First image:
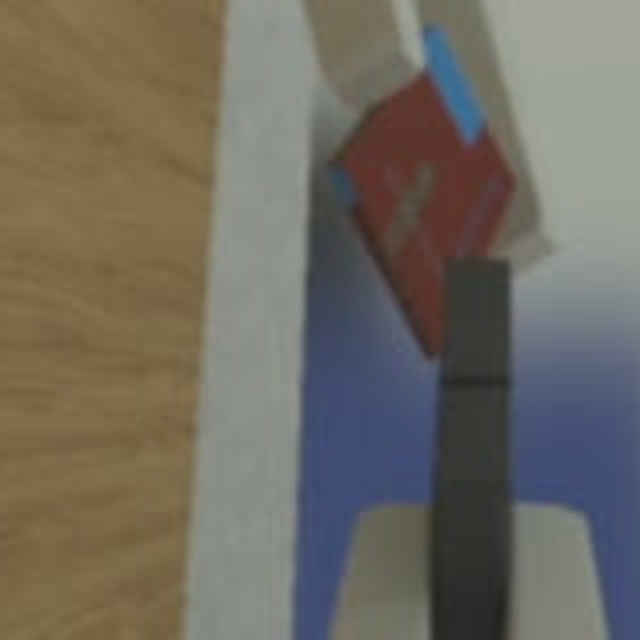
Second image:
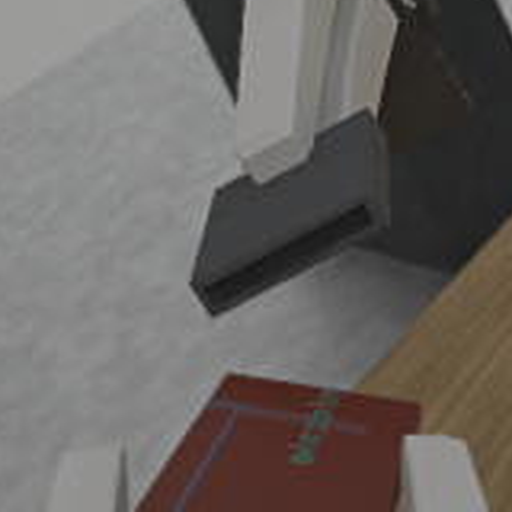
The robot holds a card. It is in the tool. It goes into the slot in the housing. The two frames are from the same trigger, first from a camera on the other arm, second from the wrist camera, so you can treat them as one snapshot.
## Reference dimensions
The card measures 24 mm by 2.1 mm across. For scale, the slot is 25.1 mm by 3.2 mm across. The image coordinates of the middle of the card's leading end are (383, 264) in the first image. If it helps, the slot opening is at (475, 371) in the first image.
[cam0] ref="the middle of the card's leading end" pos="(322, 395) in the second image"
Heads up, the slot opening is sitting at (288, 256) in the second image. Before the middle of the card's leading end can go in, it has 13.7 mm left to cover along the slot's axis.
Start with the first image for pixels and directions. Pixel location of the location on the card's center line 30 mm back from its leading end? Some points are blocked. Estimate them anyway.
(465, 114)
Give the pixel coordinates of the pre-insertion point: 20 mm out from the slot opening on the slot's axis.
(479, 222)
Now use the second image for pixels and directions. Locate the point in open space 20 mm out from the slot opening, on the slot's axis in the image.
(274, 364)
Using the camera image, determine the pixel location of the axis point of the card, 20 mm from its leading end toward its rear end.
(271, 501)
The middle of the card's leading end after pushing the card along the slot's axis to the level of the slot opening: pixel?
(326, 318)
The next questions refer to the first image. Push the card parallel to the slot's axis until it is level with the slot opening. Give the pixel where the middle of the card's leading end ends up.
(370, 371)
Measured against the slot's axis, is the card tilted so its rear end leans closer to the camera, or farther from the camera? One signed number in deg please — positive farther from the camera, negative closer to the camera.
4.5
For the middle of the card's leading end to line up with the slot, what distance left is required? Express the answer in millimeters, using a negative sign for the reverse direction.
-10.0
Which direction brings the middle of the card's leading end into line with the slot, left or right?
right
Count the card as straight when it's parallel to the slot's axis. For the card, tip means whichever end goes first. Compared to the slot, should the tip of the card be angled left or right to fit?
Right.
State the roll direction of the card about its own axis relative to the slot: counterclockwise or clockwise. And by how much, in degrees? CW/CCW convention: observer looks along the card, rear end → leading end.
clockwise, 29.4 degrees
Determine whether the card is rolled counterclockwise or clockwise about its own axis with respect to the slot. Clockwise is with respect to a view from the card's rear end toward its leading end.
clockwise
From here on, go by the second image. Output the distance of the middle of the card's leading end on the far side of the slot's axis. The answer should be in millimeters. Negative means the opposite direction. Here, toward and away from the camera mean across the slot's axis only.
8.2
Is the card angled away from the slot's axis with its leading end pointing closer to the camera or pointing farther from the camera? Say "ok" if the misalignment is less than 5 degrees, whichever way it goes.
farther
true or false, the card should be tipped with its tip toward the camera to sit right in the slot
true
